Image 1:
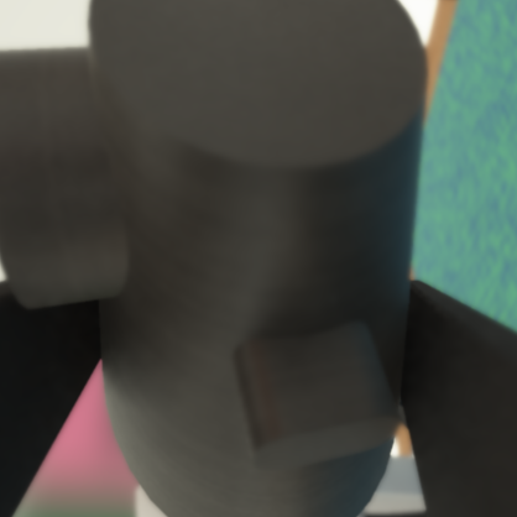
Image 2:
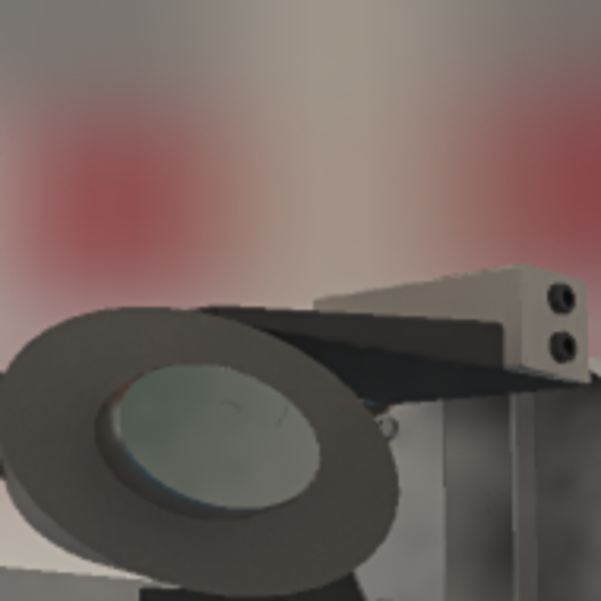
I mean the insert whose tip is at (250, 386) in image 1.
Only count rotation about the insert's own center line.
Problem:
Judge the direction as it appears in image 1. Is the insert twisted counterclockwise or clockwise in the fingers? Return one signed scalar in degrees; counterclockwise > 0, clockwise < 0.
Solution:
16

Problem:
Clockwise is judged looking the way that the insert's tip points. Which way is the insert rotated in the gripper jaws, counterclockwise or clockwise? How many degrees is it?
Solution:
Counterclockwise, 16 degrees

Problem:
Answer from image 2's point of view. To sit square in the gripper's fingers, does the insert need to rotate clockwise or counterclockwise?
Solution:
Counterclockwise
